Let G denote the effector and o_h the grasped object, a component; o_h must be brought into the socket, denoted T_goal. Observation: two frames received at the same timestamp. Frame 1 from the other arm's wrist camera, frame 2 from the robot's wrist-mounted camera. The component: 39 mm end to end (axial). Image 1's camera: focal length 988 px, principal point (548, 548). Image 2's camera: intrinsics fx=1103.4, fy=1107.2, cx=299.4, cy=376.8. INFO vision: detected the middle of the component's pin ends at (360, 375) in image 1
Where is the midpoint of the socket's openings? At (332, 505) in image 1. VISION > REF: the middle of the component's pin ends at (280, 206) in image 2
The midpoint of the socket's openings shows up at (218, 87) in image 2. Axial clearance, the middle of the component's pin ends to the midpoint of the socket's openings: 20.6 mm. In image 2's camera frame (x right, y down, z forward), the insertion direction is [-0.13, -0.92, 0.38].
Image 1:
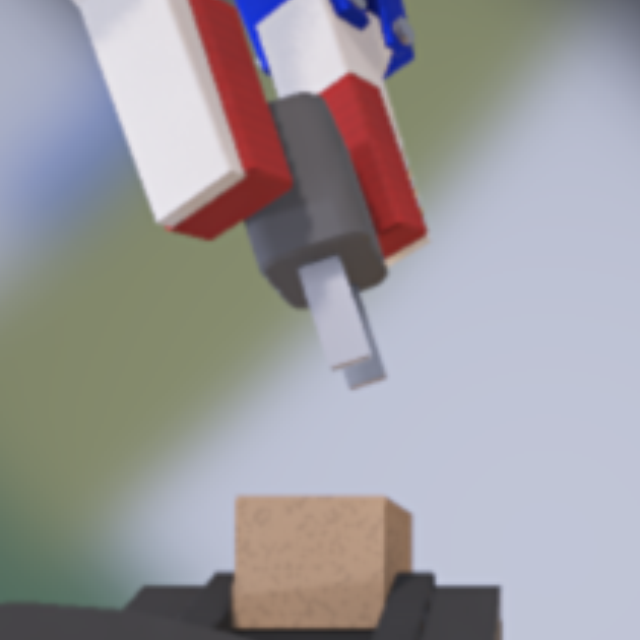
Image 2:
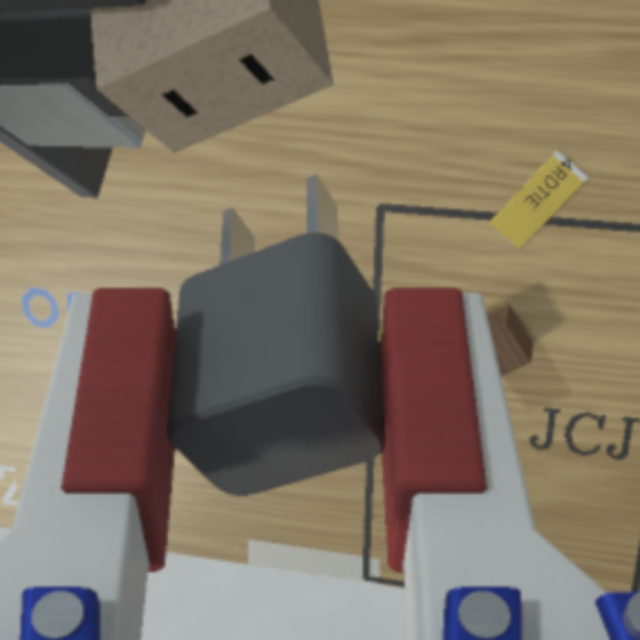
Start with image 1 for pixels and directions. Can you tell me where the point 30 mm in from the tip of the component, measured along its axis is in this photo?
(302, 194)

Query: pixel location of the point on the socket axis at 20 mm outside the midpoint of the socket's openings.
(334, 370)

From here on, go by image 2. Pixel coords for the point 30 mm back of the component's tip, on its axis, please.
(277, 379)

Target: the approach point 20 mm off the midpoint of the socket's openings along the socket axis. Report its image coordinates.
(233, 208)

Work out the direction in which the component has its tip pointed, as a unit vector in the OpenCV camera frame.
[0.00, -0.77, 0.63]

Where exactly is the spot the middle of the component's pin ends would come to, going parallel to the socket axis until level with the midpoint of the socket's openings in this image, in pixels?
(261, 81)

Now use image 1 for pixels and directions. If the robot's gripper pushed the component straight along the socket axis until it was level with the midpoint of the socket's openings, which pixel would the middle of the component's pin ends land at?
(359, 509)

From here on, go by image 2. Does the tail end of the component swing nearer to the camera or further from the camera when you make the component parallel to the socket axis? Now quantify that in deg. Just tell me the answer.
Further, 17°

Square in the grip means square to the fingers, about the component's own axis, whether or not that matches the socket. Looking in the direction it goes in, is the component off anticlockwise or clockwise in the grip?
anticlockwise

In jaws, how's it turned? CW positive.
-27°

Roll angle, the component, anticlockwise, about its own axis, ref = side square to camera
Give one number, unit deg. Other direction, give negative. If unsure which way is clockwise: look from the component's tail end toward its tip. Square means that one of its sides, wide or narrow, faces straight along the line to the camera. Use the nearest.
29

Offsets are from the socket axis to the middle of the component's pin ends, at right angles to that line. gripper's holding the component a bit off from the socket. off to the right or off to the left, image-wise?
to the right

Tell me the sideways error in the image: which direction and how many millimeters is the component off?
Right, 6.3 mm

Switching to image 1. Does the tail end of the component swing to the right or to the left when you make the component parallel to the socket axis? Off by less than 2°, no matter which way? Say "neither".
Right
